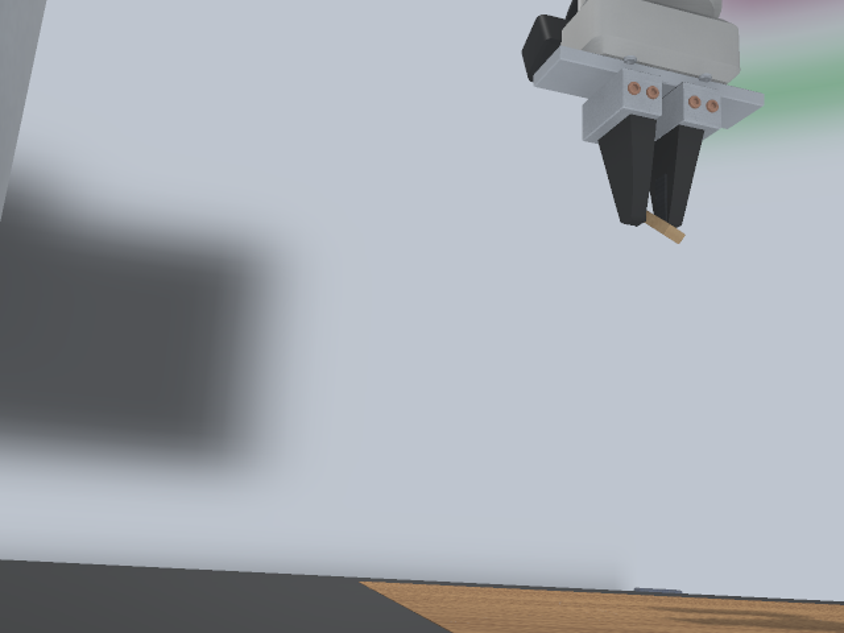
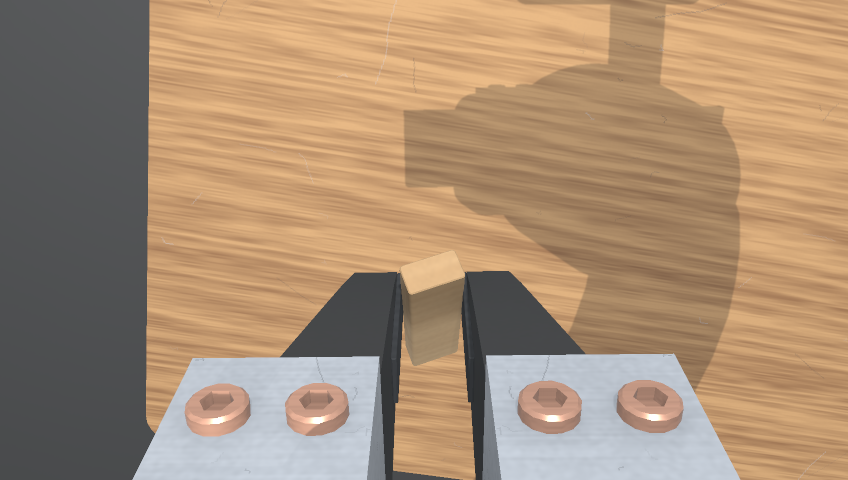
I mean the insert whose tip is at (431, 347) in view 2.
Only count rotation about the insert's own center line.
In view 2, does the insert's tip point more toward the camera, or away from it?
away

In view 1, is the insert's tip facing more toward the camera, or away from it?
toward

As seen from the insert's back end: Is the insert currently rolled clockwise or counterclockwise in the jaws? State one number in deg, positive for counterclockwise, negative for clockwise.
+19

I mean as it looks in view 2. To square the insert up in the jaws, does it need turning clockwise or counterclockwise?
clockwise
